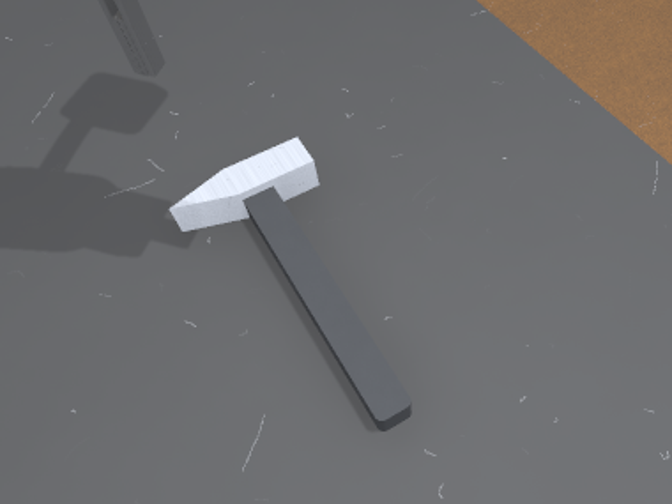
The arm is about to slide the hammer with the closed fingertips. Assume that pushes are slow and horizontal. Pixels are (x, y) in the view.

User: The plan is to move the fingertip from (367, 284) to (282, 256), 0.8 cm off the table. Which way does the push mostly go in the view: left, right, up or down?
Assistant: left

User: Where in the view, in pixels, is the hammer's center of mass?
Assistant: (263, 196)

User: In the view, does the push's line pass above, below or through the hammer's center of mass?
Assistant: Below it

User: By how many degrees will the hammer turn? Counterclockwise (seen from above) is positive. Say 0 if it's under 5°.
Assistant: -22
